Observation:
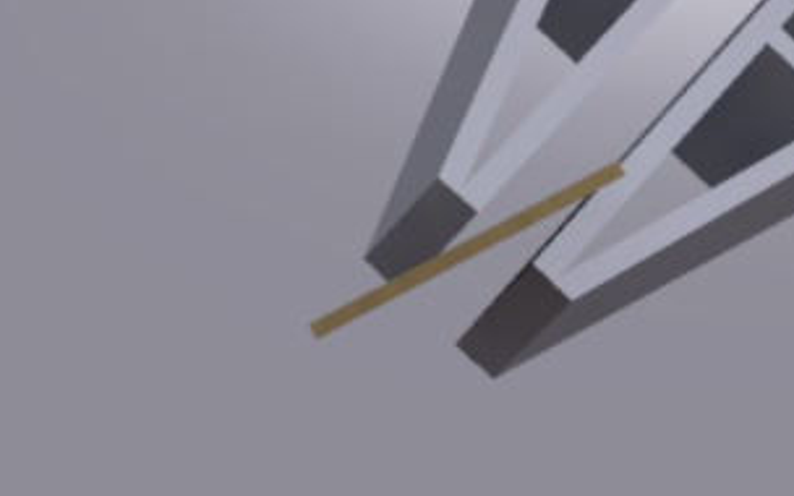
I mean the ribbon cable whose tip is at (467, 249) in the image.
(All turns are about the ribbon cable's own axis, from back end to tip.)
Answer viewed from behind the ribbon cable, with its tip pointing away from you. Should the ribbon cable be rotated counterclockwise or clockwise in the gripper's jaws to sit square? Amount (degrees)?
19 degrees clockwise
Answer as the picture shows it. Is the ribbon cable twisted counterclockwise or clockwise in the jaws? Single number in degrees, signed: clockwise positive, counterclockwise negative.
19
